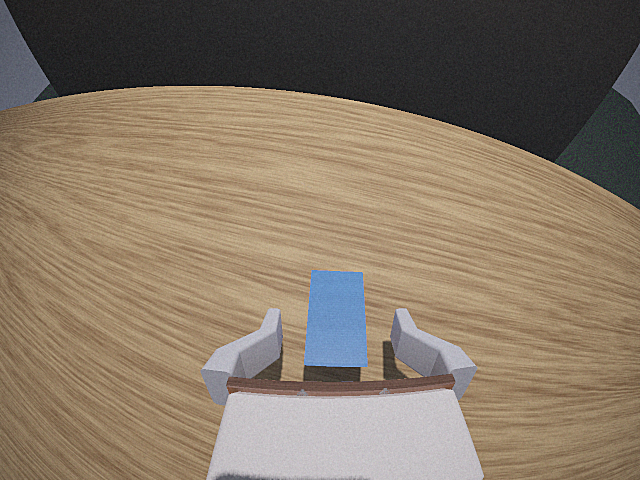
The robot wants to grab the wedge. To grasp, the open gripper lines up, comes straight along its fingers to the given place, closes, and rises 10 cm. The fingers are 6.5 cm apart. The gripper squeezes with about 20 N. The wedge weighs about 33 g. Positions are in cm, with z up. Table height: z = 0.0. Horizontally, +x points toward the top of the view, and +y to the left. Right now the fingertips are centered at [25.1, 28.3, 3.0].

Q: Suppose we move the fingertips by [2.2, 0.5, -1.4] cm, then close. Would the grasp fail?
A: No.

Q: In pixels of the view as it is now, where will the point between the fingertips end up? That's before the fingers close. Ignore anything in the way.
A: [328, 295]

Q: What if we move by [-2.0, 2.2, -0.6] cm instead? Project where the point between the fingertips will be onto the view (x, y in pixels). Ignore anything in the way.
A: [300, 358]

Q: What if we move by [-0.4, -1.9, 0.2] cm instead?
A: [371, 330]

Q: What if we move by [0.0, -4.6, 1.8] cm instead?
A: [424, 316]

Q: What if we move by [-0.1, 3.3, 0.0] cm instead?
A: [281, 326]
